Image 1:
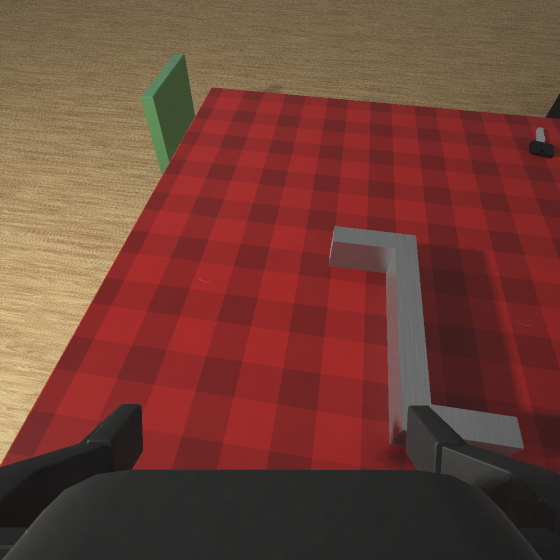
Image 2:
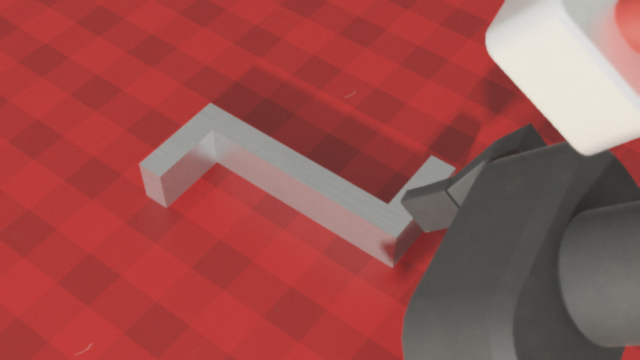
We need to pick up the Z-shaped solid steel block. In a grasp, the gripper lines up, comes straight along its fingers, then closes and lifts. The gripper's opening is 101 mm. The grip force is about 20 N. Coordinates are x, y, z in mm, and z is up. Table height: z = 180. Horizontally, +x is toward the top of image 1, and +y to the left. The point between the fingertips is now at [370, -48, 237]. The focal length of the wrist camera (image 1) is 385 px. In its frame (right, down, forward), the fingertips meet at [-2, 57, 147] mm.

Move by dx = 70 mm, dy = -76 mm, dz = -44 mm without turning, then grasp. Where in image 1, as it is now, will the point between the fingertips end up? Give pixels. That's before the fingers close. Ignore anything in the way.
[405, 330]

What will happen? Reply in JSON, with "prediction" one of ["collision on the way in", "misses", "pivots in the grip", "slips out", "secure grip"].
{"prediction": "secure grip"}

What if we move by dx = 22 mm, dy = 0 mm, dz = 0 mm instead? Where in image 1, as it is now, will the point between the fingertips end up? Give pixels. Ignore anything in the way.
[276, 374]

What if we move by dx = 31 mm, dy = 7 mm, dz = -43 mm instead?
[261, 392]

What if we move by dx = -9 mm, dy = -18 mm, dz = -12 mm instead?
[320, 460]

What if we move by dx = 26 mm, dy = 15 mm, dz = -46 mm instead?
[245, 403]
